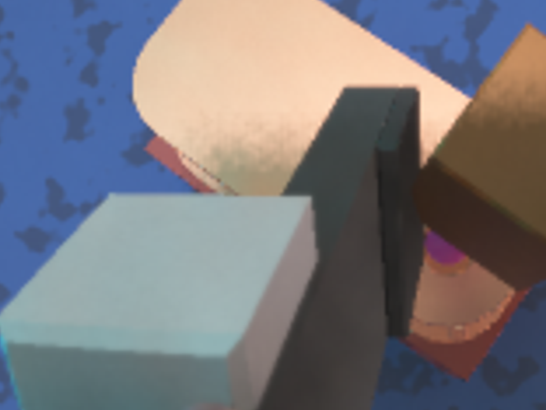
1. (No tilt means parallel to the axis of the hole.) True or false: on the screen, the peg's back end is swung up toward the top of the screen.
False
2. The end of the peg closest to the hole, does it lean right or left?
It leans left.
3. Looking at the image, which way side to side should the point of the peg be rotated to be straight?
Right
